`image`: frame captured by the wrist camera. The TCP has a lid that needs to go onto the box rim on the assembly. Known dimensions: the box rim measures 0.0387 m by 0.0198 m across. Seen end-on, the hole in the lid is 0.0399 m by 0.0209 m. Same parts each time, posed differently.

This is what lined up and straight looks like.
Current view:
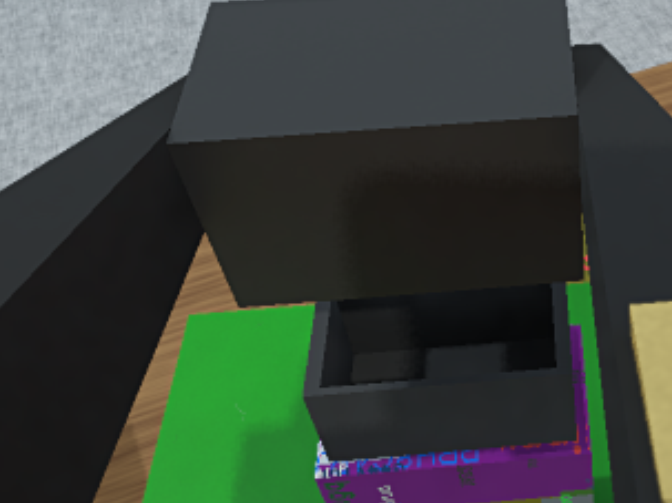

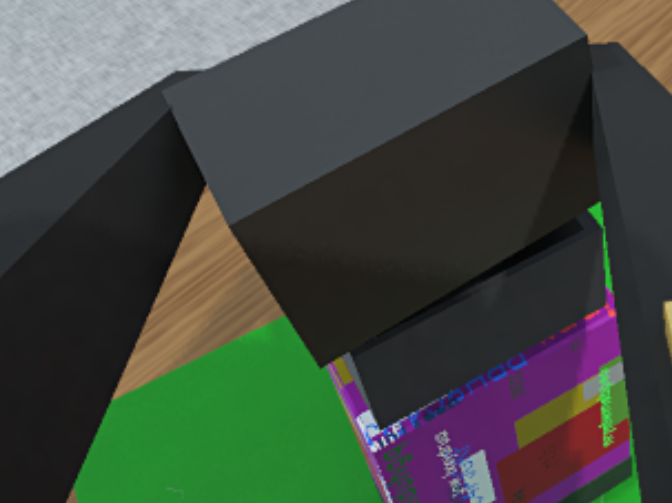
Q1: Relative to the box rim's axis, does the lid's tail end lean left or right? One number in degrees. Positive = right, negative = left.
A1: -5
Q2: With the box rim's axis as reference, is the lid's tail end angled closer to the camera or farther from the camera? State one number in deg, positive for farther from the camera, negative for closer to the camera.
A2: -1
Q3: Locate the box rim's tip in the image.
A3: [452, 241]

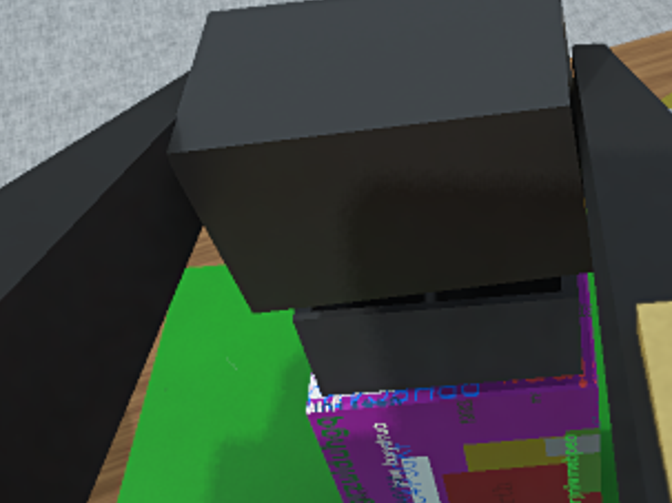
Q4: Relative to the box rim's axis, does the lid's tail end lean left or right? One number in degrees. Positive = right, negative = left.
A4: -4
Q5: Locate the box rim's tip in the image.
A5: [439, 251]

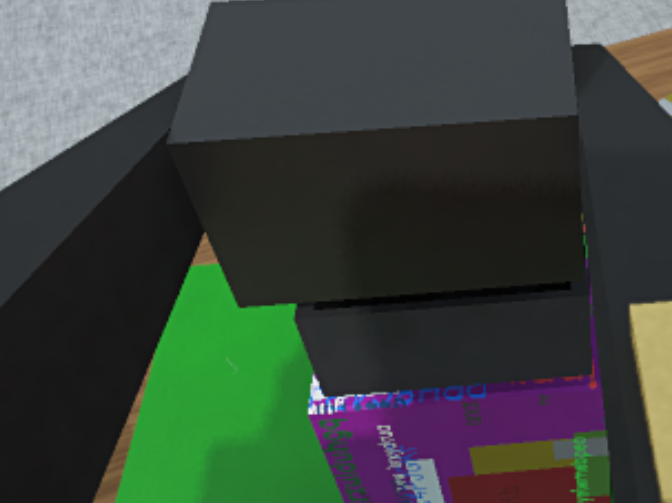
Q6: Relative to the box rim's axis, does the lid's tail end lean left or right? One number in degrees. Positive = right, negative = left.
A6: 0
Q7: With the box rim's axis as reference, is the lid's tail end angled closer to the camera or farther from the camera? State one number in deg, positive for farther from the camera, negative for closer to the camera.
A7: 0
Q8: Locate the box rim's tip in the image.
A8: [445, 248]

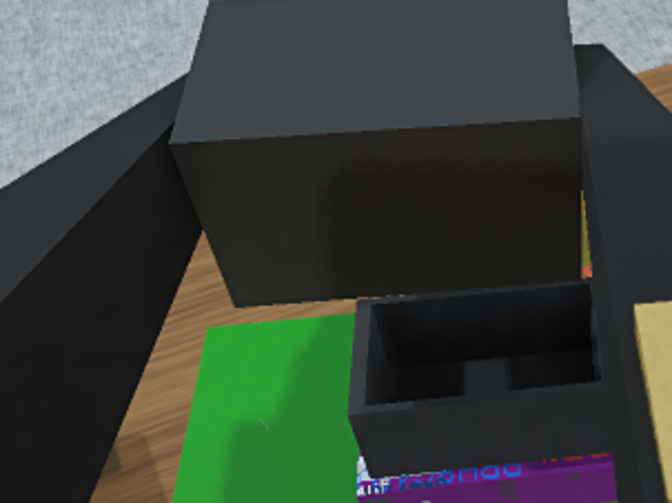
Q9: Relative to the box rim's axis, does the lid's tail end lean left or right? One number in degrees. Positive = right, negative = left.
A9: 2
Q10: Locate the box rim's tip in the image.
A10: [482, 341]

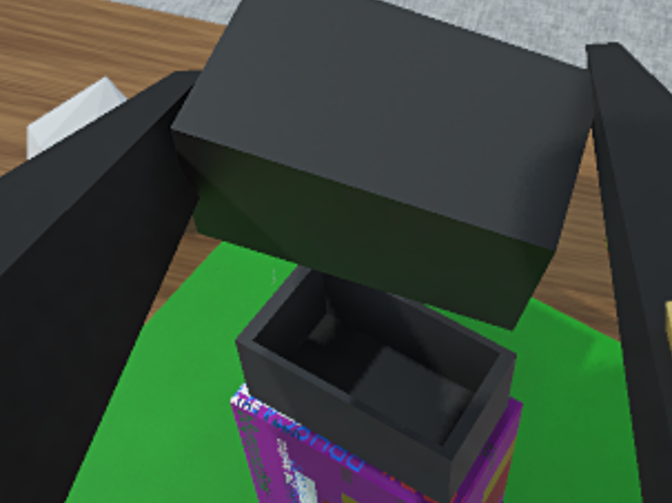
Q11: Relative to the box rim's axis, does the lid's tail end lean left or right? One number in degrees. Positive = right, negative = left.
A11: 3
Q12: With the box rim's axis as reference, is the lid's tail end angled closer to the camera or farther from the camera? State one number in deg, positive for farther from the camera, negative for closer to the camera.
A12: -11
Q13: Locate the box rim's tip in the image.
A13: [378, 347]

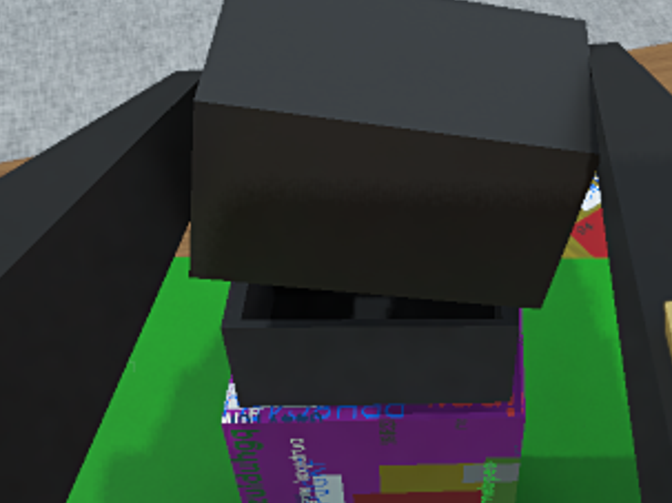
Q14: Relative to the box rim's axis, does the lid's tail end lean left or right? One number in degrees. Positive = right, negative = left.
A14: 9
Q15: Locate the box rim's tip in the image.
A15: [378, 267]

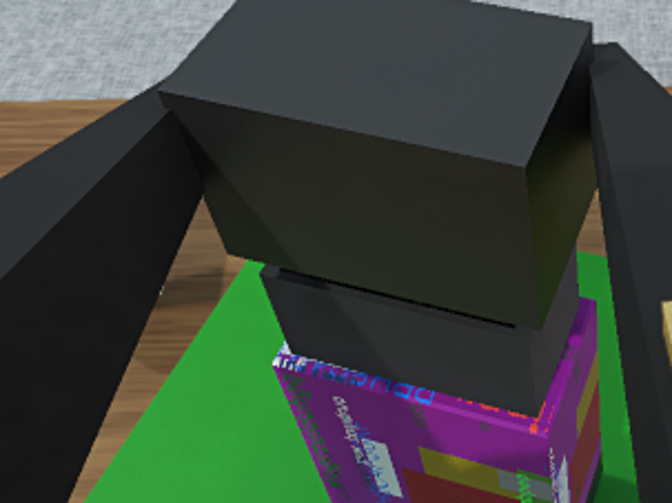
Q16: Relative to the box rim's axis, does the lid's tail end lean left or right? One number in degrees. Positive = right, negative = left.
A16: 0
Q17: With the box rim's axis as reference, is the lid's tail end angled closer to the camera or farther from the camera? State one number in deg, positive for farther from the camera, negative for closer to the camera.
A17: 0
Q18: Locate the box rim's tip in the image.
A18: [420, 248]
